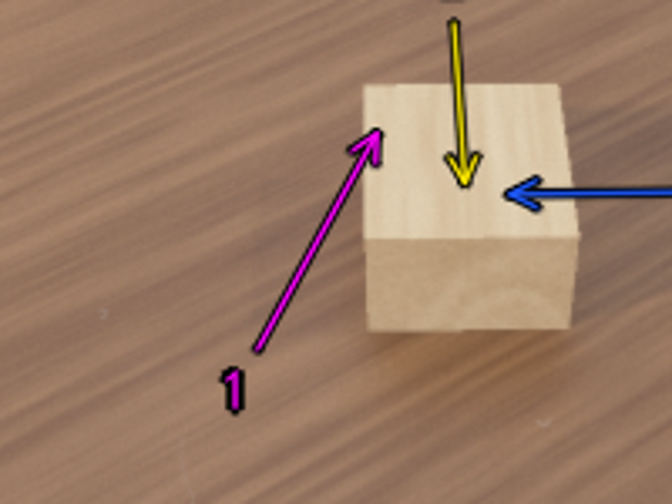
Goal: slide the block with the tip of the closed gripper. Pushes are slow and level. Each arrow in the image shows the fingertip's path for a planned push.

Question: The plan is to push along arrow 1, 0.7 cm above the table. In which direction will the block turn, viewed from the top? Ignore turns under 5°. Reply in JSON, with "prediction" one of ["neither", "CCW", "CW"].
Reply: {"prediction": "CW"}
